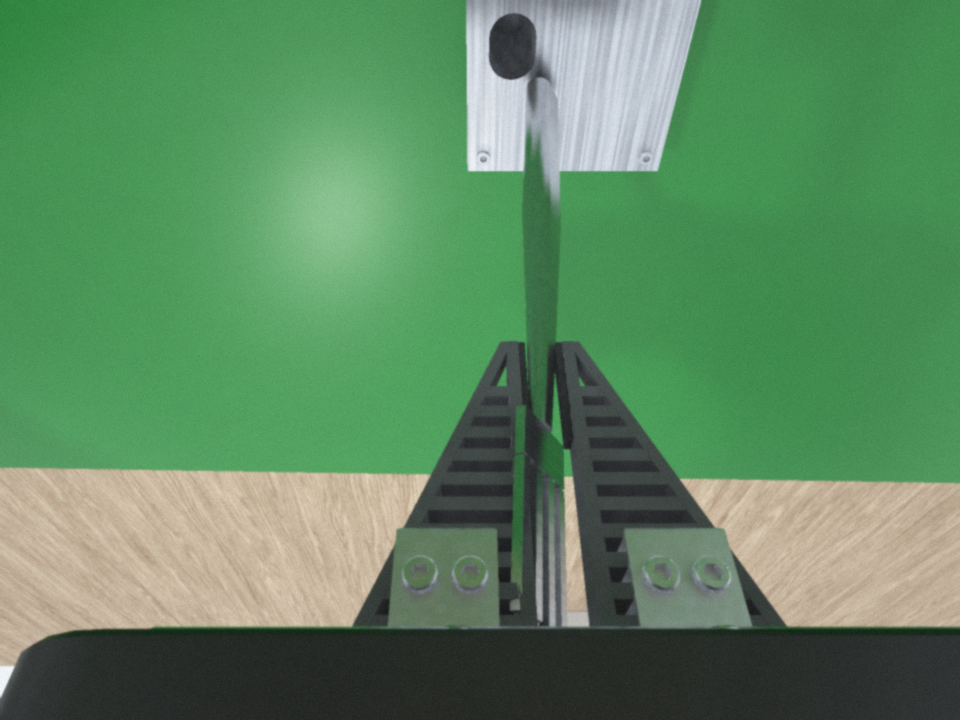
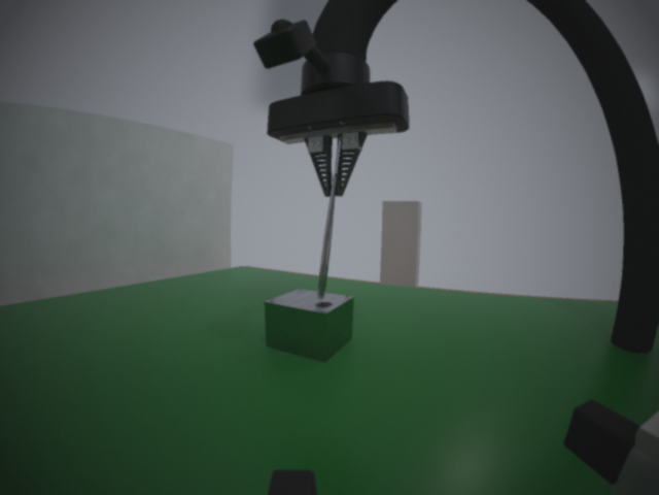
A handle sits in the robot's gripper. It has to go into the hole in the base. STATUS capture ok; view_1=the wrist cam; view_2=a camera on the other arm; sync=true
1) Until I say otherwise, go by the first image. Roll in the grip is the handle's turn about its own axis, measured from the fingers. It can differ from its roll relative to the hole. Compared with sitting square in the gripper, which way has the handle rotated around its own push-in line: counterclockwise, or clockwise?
It has rotated counterclockwise, by 30 degrees.
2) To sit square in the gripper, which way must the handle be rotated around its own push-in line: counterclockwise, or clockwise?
It must be rotated clockwise, by 30 degrees.
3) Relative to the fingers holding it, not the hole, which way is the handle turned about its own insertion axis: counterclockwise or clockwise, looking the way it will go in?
Counterclockwise
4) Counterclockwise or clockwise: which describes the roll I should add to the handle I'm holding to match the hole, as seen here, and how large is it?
Clockwise, 30°.
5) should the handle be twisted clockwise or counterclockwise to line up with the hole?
clockwise
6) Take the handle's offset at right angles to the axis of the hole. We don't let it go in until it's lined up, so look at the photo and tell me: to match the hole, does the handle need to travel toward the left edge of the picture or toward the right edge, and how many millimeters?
Toward the left edge, 7.4 mm
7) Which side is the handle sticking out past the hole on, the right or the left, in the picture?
right
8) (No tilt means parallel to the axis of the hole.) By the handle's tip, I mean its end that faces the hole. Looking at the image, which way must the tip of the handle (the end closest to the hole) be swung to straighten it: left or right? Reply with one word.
left
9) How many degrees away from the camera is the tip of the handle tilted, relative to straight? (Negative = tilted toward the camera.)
-4°
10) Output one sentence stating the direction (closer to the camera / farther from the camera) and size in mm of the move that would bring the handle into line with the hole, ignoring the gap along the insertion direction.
Move it 13.5 mm closer to the camera.
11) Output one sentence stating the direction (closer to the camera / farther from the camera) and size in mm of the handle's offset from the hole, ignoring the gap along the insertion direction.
The handle is 13.5 mm farther from the camera.
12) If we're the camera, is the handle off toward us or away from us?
away from us
